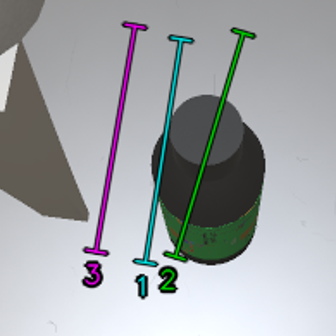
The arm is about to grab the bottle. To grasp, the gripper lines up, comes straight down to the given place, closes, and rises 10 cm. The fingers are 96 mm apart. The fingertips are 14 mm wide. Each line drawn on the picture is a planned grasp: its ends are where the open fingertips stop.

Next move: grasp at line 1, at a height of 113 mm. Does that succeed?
No.
